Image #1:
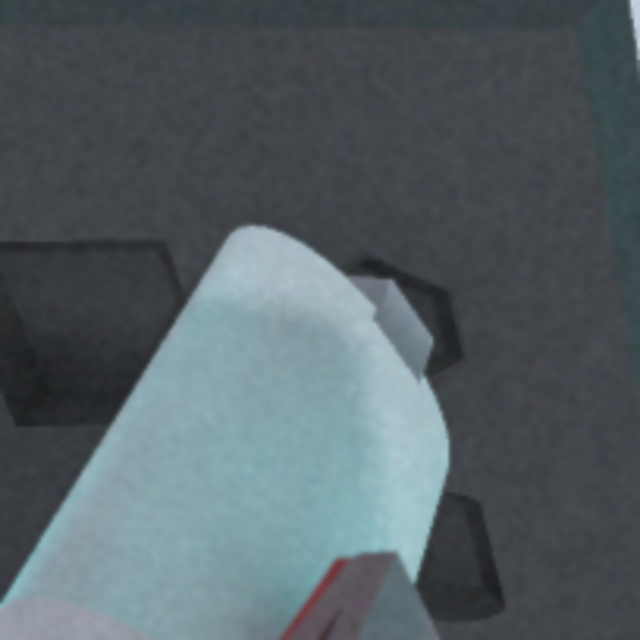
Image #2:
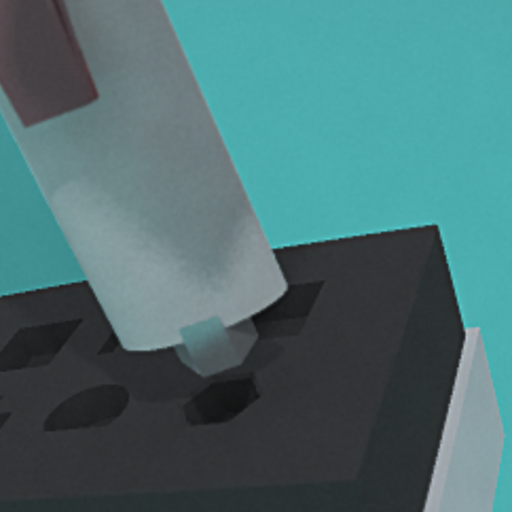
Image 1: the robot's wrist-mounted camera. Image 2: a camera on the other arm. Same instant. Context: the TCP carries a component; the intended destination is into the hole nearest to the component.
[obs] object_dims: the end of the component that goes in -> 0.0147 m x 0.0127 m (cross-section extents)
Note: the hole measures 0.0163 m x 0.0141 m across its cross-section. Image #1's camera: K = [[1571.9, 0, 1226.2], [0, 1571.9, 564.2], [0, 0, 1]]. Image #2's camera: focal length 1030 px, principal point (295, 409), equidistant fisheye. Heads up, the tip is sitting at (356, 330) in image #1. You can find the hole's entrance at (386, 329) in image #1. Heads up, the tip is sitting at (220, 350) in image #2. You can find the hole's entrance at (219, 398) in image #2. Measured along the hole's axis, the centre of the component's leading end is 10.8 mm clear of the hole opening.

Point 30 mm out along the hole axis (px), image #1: (294, 460)
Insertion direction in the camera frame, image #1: [-0.15, -0.54, 0.83]
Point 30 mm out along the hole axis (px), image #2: (162, 258)
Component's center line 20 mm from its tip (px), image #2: (177, 260)
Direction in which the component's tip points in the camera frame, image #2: [0.33, 0.72, 0.61]
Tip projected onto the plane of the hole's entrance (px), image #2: (240, 399)
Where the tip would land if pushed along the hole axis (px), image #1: (386, 289)
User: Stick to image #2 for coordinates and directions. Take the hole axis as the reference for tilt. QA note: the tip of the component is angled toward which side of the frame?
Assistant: Right
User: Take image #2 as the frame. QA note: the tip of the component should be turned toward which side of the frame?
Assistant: Left
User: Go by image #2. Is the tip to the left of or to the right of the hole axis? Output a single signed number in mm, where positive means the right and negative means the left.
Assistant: +3.5
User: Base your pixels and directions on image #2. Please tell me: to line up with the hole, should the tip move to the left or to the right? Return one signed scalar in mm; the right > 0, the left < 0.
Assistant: -3.5
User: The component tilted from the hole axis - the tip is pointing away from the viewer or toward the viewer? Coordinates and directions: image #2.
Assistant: Away
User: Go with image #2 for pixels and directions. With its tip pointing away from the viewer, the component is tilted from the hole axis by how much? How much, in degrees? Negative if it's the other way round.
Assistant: +6
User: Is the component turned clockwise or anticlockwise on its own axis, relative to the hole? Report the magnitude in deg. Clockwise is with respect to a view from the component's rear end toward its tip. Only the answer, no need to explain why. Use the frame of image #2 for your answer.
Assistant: 20 deg anticlockwise
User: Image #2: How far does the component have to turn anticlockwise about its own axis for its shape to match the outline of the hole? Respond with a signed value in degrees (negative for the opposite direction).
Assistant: -20
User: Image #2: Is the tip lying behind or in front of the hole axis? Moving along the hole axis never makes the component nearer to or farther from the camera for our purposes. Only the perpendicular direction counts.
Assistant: In front
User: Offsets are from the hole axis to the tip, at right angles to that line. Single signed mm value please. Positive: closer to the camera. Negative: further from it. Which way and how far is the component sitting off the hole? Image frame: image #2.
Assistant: 3.4
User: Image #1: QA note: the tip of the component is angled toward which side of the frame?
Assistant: Left
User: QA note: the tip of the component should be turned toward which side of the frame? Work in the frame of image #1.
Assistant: Right
